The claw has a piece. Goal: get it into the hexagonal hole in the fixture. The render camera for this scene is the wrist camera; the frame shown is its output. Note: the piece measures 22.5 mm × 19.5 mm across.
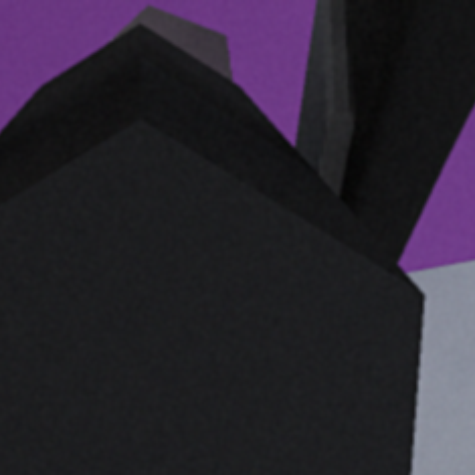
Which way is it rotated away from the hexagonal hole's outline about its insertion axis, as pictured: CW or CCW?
CW
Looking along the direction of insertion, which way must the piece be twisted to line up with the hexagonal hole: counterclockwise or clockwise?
counterclockwise
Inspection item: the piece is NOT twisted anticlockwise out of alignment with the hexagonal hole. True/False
True
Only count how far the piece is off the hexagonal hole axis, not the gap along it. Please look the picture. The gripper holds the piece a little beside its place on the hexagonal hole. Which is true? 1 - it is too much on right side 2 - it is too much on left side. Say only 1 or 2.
2
